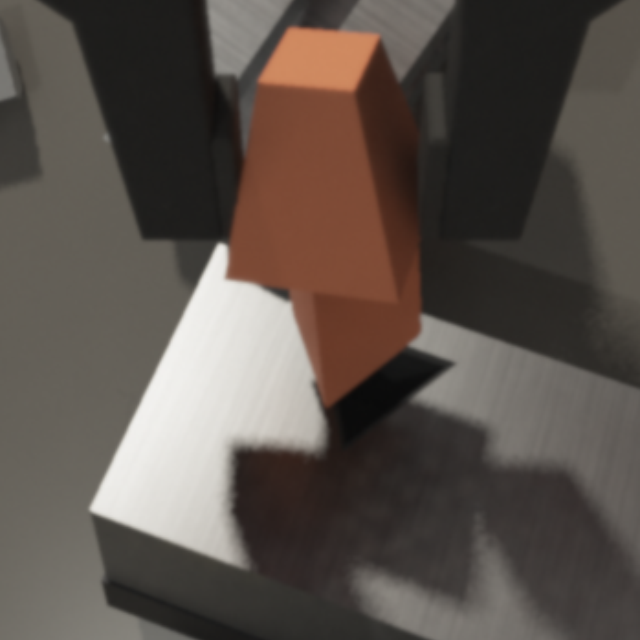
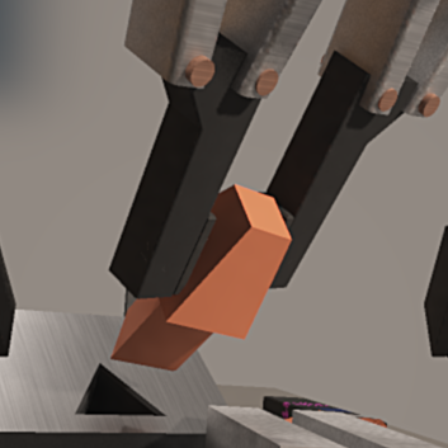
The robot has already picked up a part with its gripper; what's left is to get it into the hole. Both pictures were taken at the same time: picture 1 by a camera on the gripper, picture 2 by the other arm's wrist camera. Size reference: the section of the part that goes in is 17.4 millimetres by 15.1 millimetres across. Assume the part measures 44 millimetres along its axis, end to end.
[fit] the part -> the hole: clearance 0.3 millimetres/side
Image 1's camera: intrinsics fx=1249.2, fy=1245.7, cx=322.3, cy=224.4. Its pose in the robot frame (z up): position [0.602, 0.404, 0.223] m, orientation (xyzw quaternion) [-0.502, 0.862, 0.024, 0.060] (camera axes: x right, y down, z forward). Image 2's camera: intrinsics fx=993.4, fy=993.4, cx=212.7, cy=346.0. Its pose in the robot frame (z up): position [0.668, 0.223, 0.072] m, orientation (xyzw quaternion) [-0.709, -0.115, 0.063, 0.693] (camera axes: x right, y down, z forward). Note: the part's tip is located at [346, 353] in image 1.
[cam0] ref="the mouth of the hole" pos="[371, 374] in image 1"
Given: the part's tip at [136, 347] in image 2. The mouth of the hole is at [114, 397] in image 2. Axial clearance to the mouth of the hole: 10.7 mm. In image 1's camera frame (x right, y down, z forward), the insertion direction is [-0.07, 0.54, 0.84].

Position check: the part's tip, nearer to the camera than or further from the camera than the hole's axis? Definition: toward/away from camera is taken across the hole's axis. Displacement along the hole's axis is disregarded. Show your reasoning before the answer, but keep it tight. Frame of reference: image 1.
Image 1: tip at [346, 353], hole at [371, 374]
Image 2: tip at [136, 347], hole at [114, 397]
Let g be the gap along the axis, d the offset away from image 1's camera, and s the offset to the right in image 1
s ≈ -3.8 mm
In image 1 it looks 1.8 mm out along the axis: 0.45 g + 0.89 d + 0.02 s = 1.8
In image 2 it looks 11.6 mm out along the axis: 0.81 g - 0.48 d - 0.34 s = 11.6
Solving: g = 10.8 mm, d = -3.3 mm
So: nearer
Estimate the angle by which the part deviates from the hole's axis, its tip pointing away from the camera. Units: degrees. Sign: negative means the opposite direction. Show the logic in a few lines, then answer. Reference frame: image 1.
Tip at [346, 353]
30 mm back along its center line: [329, 164]
If it were straight, that would be at [371, 227]
The difference has a component of 61.8 px further from the camera
At about 7.47 px/mm, that's 61.8 / 7.47 = 8.3 mm
Its tail end leans asin(8.3 / 30) = 16° that way, so its tip points nearer to the camera
So: -16
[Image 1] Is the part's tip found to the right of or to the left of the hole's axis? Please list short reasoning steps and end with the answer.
Tip at [346, 353], hole at [371, 374]
Gap along the axis ≈ 10.7 mm
Pushed straight in, it lands at [339, 390]
Its miss has a component of 28.2 px to the left
Scale that way ≈ 7.4 px/mm
Offset = 28.2 / 7.4 = 3.8 mm
So: left
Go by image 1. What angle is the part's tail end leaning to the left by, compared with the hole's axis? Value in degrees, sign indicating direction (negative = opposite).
12
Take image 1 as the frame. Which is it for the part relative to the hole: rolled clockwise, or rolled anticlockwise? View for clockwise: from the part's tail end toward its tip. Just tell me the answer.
anticlockwise
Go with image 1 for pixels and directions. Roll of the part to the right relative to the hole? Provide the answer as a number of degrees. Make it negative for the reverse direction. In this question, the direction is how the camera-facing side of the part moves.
4
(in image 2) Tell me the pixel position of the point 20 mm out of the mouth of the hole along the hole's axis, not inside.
[139, 322]
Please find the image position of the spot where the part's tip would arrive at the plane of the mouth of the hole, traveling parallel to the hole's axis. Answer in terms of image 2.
[123, 386]
